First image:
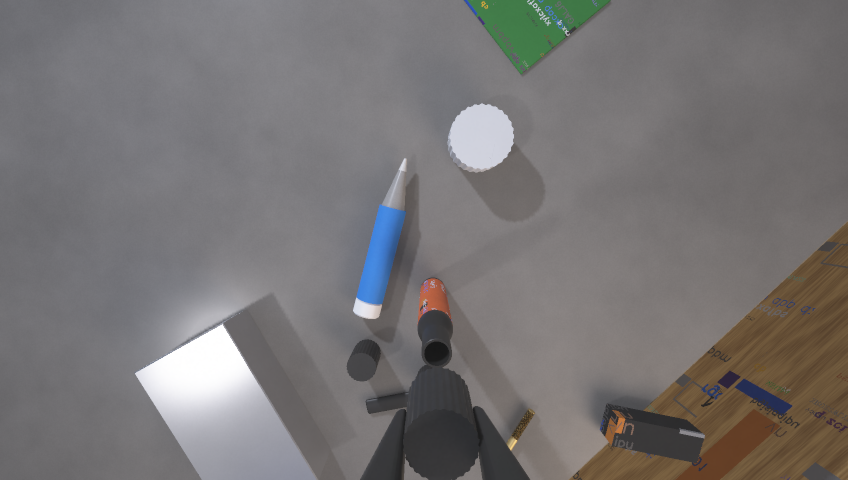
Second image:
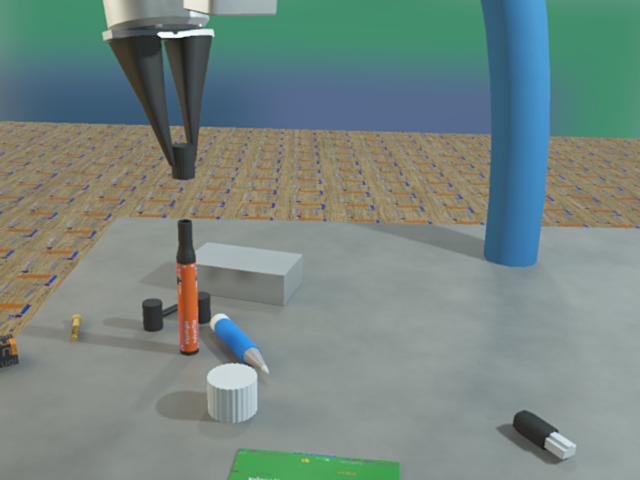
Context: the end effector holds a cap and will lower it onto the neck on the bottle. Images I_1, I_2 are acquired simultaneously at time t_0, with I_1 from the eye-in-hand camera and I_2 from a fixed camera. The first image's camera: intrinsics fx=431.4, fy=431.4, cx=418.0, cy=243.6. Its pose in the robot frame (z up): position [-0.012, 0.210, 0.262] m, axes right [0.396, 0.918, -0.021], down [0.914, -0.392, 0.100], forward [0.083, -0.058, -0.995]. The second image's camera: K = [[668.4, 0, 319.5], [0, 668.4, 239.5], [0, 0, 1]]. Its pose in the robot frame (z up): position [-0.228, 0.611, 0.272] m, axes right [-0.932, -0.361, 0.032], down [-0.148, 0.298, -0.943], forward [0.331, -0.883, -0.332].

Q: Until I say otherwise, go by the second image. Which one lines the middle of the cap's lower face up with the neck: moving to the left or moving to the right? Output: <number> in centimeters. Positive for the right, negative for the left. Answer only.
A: 0.0
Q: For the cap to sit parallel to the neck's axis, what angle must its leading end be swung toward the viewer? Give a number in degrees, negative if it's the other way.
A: 0
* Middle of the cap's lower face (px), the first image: (438, 396)
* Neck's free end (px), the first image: (436, 353)
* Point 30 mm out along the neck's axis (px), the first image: (439, 390)
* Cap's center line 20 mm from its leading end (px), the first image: (440, 435)
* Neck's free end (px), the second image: (184, 221)
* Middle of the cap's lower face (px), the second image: (183, 177)
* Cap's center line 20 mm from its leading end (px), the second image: (182, 150)
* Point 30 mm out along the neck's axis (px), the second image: (183, 183)
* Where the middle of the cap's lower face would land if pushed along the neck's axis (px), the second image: (185, 221)
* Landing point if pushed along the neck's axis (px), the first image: (436, 353)
